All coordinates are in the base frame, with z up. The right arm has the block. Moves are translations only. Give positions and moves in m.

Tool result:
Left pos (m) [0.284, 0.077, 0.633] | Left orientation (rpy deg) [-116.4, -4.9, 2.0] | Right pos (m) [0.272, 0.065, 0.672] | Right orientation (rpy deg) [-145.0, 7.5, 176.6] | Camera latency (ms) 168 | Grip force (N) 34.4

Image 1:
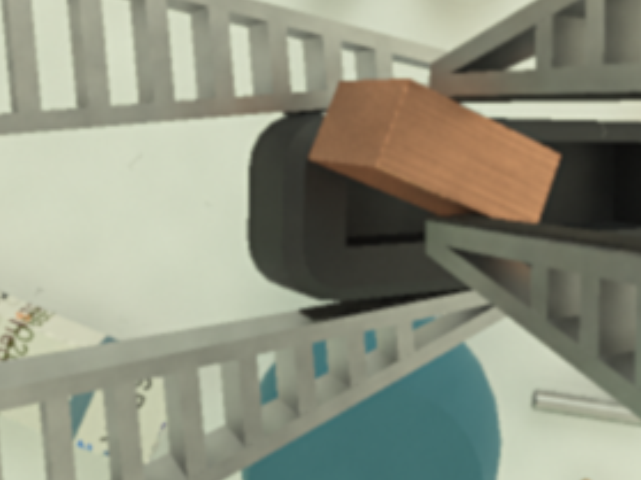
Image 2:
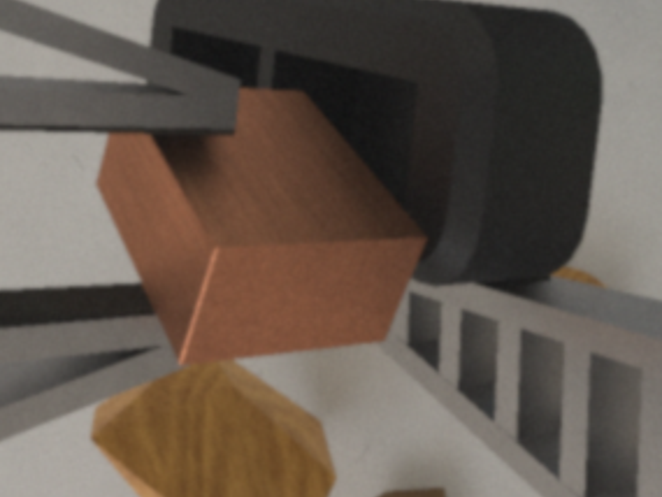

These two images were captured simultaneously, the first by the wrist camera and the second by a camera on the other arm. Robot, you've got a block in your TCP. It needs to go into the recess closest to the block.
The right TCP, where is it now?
[0.272, 0.065, 0.672]
